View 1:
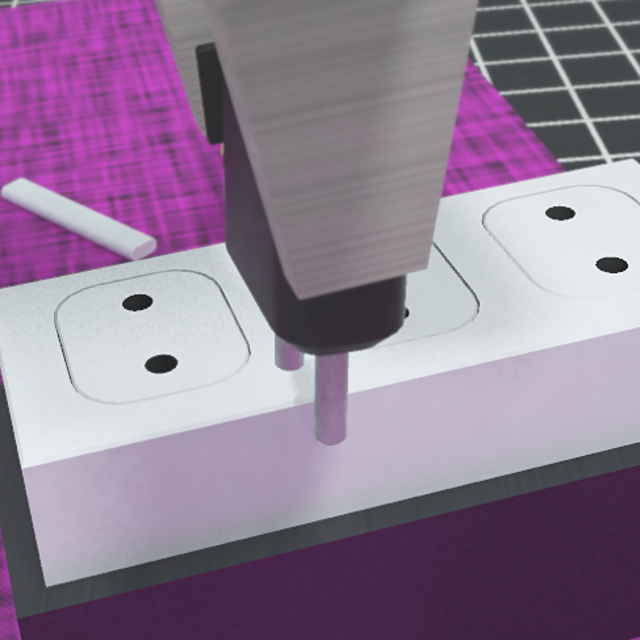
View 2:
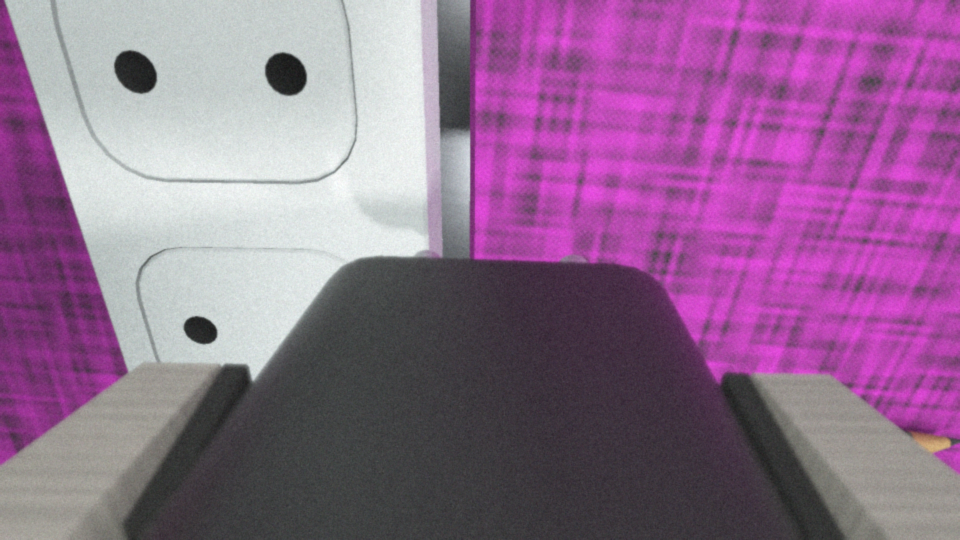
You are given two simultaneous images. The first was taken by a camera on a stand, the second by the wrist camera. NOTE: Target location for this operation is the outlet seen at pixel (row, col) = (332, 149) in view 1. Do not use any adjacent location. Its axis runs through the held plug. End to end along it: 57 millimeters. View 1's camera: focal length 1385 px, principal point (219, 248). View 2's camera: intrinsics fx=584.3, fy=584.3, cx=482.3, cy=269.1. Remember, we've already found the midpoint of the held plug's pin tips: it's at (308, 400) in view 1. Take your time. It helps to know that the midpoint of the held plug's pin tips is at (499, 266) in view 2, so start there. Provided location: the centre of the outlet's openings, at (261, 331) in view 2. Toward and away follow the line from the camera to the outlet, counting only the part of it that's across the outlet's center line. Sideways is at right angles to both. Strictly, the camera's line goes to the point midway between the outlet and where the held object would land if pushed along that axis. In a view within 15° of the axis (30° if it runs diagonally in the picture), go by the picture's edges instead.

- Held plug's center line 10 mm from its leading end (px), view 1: (309, 338)
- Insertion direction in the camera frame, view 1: [0.09, 0.86, 0.51]
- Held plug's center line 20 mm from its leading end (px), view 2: (493, 342)
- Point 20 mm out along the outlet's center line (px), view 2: (205, 419)
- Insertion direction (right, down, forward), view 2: [0.01, -0.46, 0.89]
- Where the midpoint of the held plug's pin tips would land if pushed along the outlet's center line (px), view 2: (498, 241)
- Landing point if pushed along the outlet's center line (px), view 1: (311, 444)

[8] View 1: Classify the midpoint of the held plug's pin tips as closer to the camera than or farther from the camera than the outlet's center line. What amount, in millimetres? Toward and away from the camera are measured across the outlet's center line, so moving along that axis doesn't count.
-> 33.1 mm closer

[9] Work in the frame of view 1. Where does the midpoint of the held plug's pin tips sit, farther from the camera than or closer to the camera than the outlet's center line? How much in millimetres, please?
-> 33.1 mm closer

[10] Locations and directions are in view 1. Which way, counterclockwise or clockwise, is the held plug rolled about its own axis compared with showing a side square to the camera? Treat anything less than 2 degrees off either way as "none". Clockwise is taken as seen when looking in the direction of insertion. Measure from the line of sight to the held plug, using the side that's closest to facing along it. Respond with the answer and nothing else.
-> Counterclockwise

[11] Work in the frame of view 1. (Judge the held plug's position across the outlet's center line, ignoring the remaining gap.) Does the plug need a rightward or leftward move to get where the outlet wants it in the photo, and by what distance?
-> Leftward, 22.9 mm

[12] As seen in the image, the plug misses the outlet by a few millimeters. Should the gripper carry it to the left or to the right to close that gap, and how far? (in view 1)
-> To the left, 22.9 mm

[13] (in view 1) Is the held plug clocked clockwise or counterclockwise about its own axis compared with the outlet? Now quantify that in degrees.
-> 0 degrees

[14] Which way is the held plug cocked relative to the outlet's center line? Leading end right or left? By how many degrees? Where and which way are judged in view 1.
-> 4 degrees left

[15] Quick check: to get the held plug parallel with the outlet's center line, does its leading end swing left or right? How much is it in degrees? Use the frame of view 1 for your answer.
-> 4 degrees right
